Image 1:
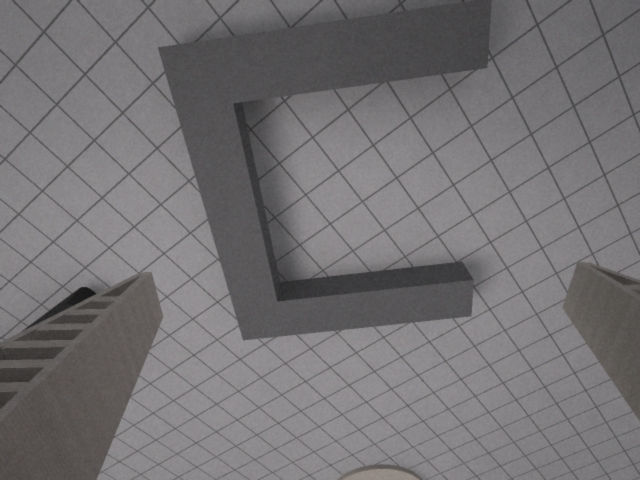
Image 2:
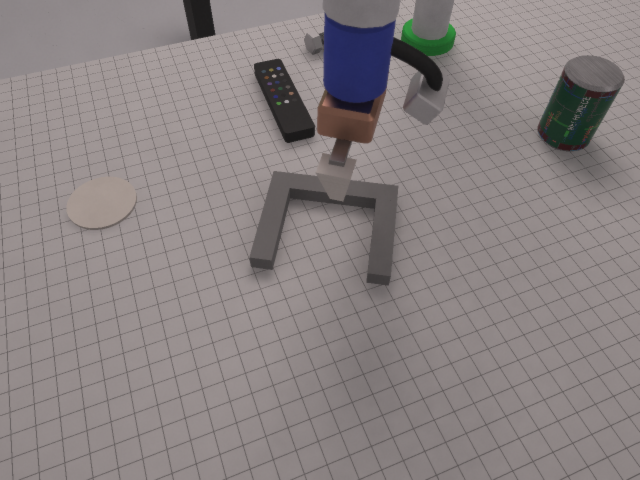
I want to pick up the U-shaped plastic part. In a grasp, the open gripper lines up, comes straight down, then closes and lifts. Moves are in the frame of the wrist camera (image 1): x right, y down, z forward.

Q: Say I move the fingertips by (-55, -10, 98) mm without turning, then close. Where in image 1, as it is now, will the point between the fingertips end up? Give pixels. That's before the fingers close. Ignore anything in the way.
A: (230, 244)

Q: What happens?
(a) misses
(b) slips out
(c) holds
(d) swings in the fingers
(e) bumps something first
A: a

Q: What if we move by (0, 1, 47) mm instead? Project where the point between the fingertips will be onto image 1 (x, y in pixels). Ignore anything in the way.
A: (349, 275)

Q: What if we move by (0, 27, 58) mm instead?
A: (347, 339)

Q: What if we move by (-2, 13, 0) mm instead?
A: (353, 341)

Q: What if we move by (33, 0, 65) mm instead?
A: (425, 270)

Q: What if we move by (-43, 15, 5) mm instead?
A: (197, 346)

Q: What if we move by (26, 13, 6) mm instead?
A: (459, 336)

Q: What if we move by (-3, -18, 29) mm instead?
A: (344, 223)

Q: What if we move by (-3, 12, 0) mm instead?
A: (351, 337)
